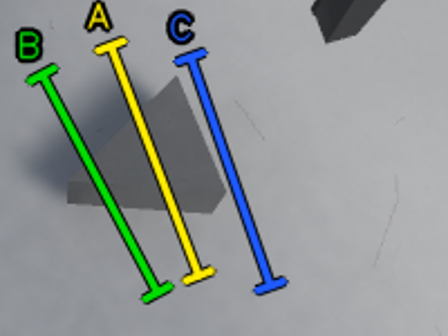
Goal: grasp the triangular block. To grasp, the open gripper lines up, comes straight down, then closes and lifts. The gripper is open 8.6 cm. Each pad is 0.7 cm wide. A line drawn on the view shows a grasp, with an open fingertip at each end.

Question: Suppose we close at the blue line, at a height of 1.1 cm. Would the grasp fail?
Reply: Yes.
